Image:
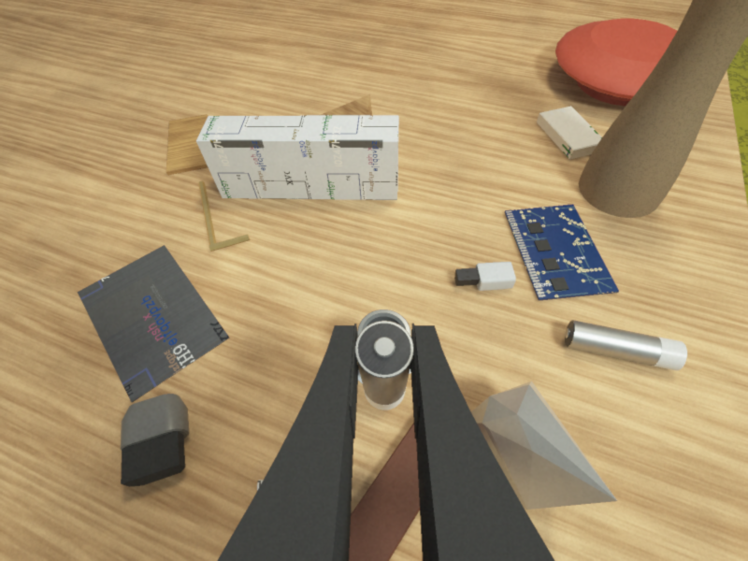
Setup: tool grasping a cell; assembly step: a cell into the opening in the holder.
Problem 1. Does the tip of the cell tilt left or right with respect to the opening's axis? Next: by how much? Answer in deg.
1.9° right

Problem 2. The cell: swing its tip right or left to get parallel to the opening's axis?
left

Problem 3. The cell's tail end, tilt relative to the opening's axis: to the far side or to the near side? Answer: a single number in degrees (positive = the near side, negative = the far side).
6.3

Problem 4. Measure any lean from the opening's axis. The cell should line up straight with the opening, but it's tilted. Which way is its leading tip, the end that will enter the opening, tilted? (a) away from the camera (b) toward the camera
a

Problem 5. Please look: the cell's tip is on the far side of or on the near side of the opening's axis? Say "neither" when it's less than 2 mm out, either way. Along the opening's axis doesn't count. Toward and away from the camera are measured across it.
near side

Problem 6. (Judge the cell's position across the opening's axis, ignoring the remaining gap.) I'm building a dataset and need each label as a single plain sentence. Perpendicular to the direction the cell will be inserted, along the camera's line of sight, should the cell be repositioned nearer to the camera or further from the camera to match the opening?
It should be repositioned further from the camera.

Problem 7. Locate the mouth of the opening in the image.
(384, 332)

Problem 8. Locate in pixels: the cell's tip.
(384, 389)

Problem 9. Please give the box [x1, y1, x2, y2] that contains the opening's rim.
[364, 315, 403, 351]

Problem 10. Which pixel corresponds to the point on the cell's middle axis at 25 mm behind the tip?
(384, 372)

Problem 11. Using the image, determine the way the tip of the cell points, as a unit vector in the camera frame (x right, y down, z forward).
[0.02, 0.43, 0.90]

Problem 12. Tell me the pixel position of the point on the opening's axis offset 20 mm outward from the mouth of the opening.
(386, 310)

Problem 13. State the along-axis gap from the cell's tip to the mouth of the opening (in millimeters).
17.1

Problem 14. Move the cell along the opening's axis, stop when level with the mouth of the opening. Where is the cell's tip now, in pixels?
(382, 402)
